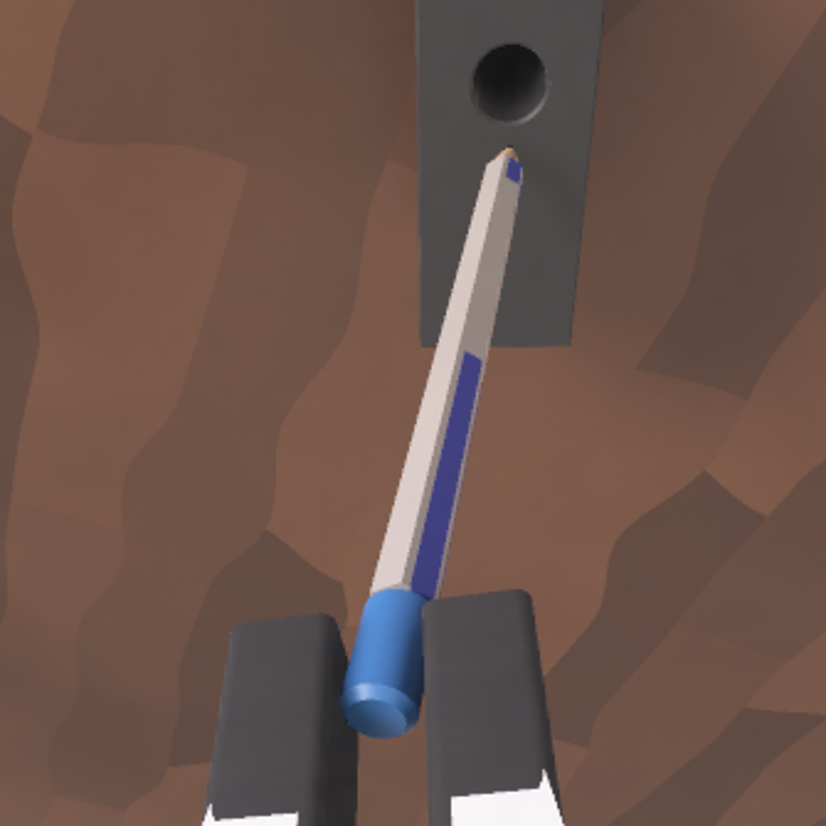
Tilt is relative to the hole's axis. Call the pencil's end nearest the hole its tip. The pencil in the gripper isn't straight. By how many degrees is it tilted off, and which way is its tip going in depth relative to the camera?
3°, tip away from the camera
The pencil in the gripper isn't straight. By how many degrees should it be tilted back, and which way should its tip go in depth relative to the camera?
3°, tip toward the camera
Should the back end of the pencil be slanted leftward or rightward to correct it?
It should be slanted rightward.
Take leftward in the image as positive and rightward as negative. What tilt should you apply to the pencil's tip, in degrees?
7°
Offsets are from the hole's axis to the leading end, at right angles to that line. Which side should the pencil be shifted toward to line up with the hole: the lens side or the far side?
the lens side
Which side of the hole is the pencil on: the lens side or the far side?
the far side
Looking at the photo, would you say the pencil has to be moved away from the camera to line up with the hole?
No
